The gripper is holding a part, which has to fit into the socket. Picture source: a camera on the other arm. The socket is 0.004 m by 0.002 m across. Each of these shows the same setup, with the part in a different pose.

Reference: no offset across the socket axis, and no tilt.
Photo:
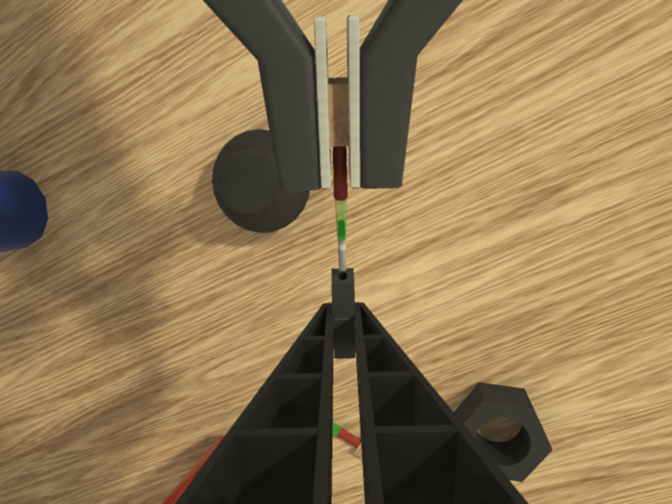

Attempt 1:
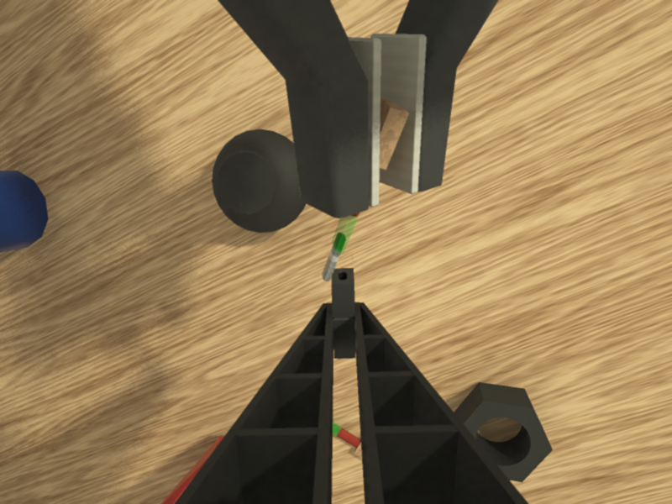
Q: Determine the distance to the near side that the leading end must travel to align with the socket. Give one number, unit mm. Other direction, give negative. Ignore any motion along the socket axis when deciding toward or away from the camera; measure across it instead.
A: -1.3

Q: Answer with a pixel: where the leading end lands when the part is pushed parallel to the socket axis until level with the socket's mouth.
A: (325, 279)

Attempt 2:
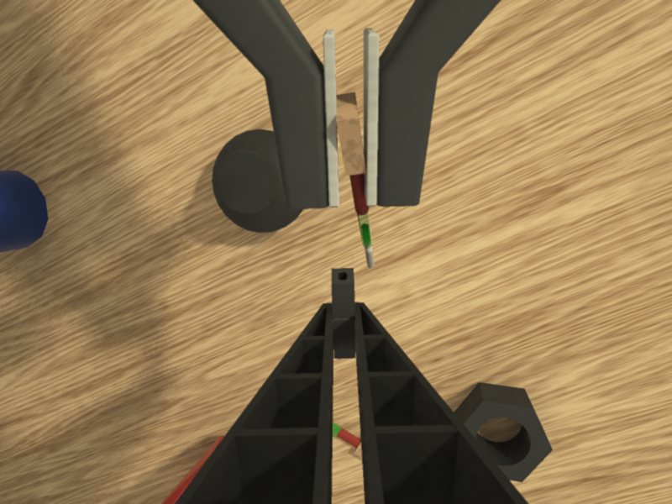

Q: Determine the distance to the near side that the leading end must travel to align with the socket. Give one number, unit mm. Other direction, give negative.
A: 3.7

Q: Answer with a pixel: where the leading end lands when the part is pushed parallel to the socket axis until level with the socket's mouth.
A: (370, 268)

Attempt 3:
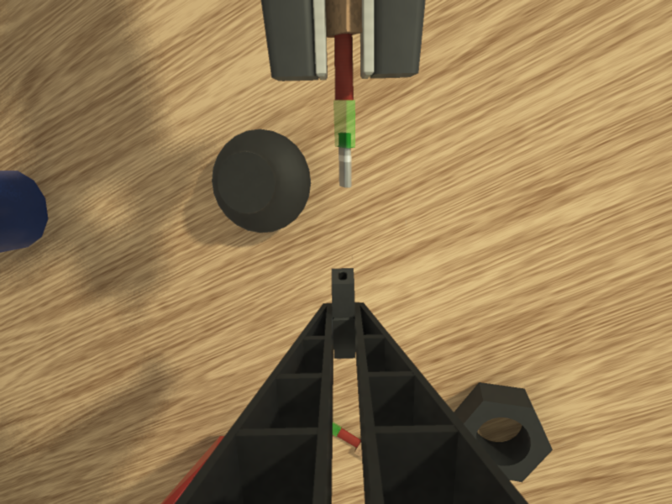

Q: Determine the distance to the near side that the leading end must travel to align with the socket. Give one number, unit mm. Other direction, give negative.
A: 1.0

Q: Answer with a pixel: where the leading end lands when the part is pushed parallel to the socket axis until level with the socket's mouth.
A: (347, 273)

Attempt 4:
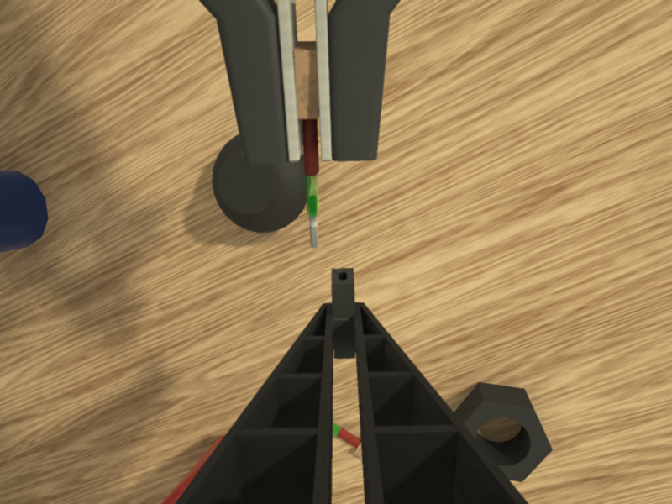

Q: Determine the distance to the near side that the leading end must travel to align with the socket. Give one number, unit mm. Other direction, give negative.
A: -1.0

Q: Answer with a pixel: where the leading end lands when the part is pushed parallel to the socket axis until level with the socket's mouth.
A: (316, 278)

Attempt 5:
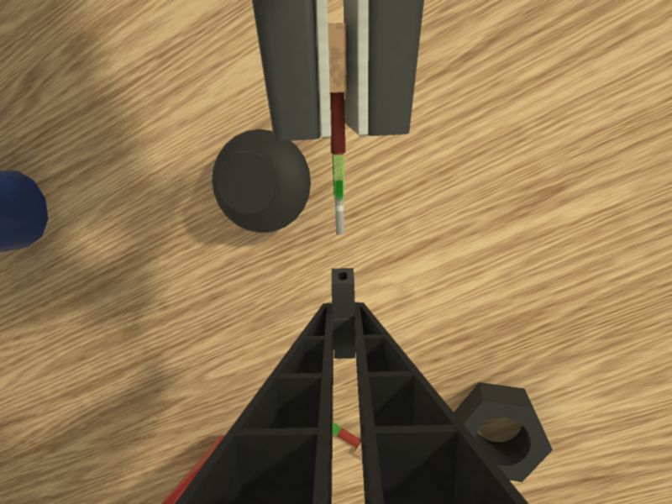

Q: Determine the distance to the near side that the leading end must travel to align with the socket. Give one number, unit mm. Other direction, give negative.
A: -1.6

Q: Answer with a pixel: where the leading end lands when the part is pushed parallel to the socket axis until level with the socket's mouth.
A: (341, 279)

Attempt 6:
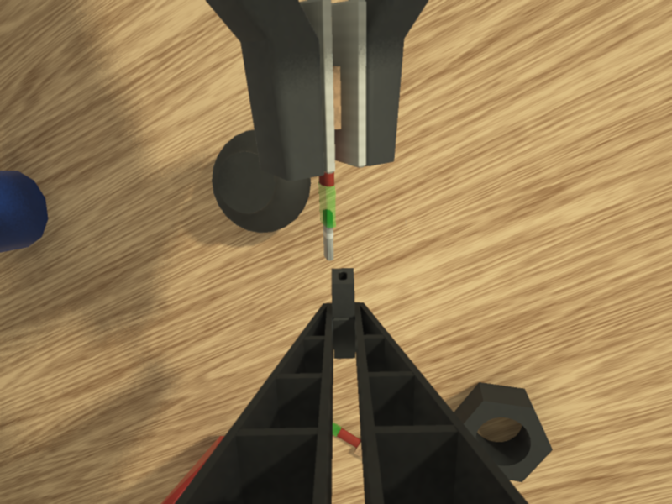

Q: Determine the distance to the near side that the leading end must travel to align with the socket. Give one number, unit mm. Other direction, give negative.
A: 0.5

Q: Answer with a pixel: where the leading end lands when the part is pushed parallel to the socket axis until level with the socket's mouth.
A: (329, 275)

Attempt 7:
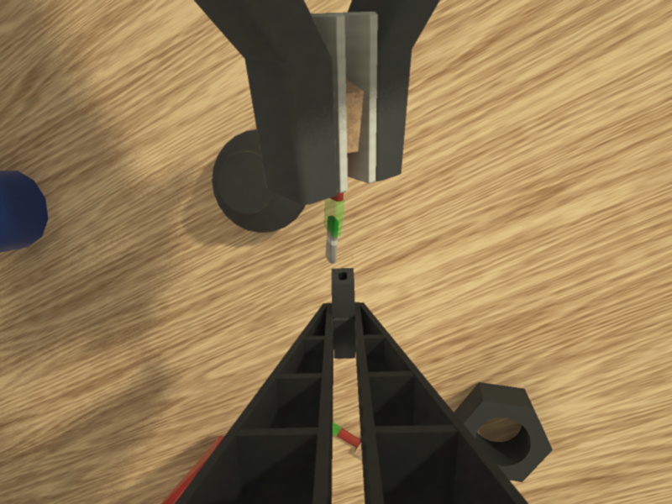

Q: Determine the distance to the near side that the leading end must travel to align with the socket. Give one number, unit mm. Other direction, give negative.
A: 2.1

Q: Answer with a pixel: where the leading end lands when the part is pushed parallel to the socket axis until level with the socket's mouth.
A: (331, 271)
